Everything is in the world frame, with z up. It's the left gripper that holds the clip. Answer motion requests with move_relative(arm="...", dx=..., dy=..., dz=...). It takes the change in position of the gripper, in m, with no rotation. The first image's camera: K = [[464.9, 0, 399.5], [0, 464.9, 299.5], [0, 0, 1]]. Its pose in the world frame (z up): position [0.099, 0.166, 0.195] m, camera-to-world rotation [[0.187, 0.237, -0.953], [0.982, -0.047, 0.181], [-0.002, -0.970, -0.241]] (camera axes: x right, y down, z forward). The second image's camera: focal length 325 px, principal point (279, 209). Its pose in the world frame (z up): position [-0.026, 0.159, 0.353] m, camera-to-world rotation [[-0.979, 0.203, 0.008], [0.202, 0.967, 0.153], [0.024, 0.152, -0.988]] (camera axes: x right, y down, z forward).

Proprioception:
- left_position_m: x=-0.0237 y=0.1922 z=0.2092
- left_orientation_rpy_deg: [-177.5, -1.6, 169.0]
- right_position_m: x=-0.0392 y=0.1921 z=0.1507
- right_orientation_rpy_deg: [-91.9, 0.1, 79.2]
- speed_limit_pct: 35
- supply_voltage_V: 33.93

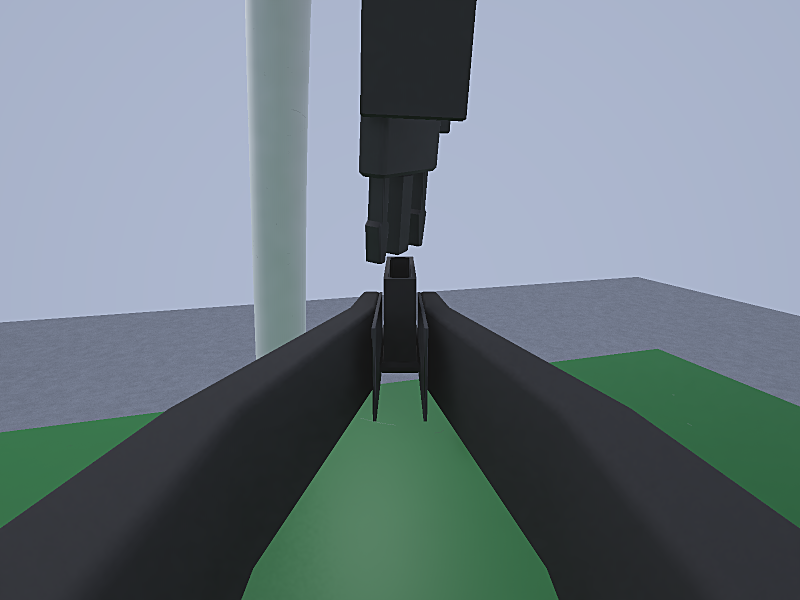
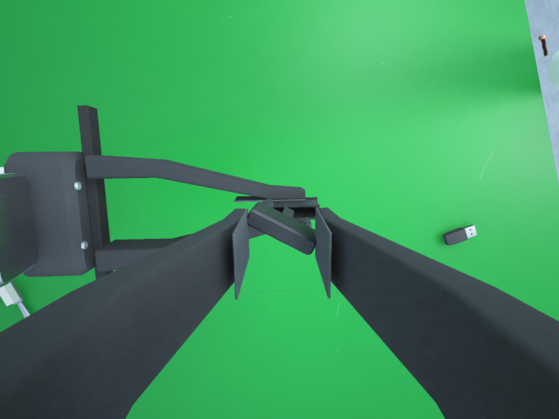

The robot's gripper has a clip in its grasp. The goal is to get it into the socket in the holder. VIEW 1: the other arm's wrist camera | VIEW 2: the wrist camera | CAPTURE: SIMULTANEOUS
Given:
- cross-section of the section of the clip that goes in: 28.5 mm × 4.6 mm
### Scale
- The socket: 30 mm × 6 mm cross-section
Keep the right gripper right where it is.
move_relative(arm="right", dx=0.0000, dy=0.0000, dz=0.0000)
